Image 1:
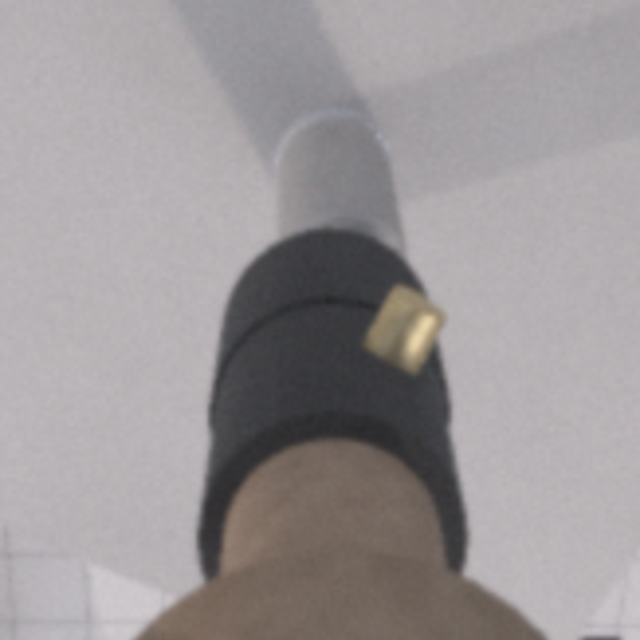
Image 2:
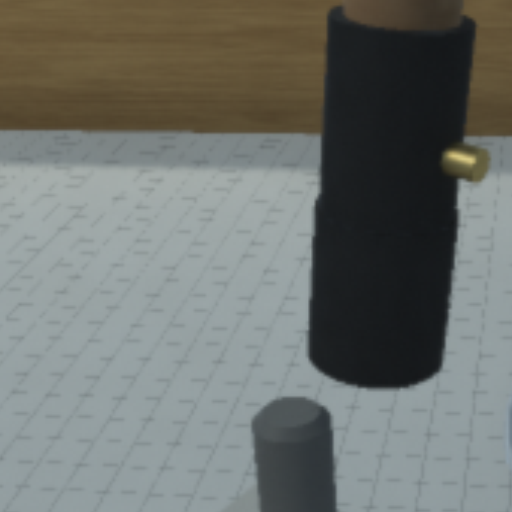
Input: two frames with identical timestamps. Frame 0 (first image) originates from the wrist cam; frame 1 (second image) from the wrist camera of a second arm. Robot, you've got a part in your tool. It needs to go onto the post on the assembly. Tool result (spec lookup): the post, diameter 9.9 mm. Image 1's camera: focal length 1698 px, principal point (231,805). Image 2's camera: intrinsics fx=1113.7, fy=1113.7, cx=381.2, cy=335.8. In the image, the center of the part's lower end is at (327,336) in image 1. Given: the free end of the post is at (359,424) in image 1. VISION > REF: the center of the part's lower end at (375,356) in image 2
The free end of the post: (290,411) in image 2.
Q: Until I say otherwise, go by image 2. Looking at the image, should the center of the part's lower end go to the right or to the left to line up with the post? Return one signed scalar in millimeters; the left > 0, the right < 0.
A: +10.6
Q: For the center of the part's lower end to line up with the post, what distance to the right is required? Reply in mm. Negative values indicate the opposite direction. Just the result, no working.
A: -10.6
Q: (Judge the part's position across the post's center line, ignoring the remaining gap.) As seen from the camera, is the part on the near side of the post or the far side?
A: far
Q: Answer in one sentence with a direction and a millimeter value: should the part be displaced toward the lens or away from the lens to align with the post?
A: It should be displaced 1.2 mm toward the lens.
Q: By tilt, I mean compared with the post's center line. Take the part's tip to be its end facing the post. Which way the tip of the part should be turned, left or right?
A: It should be turned to the right.
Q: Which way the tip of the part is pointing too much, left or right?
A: It points too much to the left.
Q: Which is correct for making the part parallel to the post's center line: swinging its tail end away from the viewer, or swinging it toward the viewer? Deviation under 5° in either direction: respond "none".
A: none
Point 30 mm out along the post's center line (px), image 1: (379,610)
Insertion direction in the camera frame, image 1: [0.01, -0.61, 0.79]
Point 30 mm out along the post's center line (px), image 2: (272,177)
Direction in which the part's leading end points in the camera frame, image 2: [-0.07, 0.89, 0.46]
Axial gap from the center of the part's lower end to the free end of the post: 6.3 mm
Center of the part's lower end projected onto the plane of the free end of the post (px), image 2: (376,401)
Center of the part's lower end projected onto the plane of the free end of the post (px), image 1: (325,306)
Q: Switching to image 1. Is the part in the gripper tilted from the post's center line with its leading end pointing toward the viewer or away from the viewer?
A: Away
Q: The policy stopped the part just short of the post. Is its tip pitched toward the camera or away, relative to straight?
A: Its tip is pitched away from the camera.
